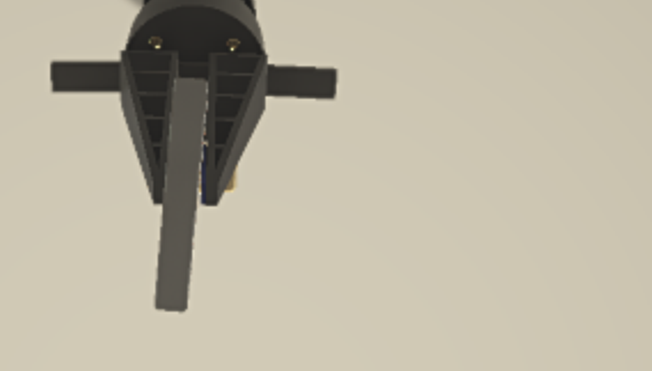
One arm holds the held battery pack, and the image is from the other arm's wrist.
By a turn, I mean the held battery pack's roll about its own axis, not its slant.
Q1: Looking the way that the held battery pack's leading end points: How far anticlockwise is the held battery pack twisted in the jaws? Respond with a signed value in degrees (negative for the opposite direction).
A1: 4
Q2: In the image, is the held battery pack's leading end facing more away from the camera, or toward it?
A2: Toward
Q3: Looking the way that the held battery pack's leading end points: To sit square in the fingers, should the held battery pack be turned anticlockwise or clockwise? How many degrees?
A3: Clockwise, 4°
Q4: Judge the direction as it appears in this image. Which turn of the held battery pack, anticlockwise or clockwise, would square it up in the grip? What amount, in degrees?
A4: Anticlockwise, 4°
